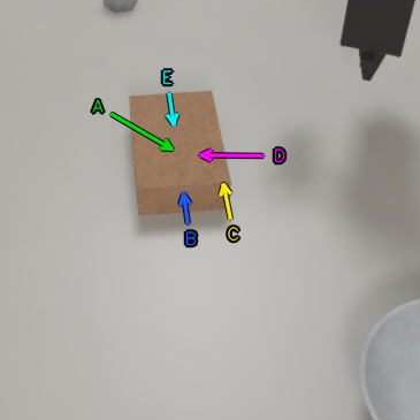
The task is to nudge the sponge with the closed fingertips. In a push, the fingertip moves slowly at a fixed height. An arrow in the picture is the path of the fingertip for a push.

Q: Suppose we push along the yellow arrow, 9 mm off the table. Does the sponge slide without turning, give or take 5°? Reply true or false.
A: false

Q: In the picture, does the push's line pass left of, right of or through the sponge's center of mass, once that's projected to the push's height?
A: Right of it

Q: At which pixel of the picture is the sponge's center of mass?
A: (177, 150)

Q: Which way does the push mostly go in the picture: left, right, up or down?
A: up

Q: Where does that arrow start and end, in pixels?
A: From (230, 218) to (223, 184)
